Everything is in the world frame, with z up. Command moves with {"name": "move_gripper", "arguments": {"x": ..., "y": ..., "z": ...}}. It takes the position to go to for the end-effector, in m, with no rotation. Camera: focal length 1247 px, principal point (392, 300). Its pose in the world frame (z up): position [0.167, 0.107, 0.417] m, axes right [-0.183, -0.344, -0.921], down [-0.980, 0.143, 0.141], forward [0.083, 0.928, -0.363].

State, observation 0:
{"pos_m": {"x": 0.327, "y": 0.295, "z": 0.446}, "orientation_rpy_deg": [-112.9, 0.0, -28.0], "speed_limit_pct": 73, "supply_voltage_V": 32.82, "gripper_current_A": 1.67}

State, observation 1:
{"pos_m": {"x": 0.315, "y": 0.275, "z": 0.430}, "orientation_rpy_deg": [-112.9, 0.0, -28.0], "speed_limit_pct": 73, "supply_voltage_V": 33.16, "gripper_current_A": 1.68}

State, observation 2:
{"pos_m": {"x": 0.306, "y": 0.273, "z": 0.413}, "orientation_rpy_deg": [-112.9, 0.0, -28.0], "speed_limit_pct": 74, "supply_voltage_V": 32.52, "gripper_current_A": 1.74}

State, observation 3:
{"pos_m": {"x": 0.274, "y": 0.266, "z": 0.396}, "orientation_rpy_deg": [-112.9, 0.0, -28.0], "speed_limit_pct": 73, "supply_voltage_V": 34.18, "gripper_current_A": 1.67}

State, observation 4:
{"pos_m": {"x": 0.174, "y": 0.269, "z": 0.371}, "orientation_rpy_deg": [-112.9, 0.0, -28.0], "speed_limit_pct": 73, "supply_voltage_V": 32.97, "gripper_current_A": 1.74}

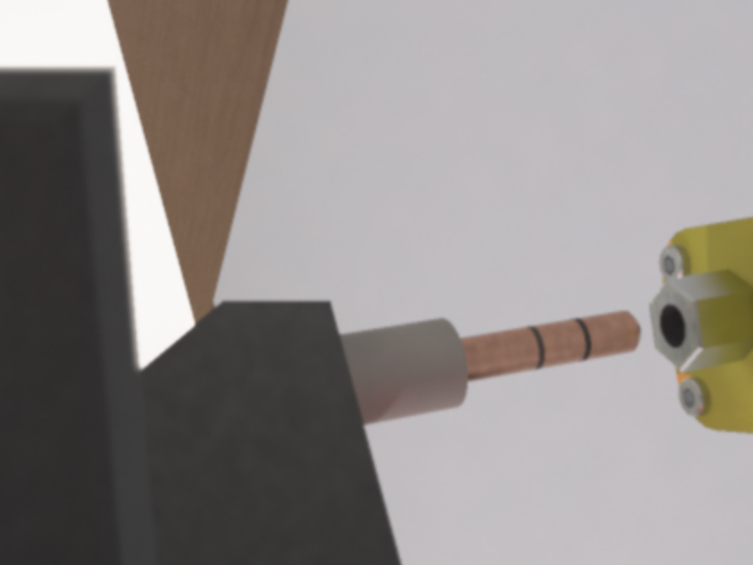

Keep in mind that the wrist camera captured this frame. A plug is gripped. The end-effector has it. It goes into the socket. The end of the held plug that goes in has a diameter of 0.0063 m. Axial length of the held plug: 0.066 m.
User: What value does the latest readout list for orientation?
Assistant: [-112.9, 0.0, -28.0]
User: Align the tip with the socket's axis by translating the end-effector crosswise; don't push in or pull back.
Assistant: {"name": "move_gripper", "arguments": {"x": 0.174, "y": 0.268, "z": 0.371}}
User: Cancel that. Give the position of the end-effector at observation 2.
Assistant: {"x": 0.306, "y": 0.273, "z": 0.413}
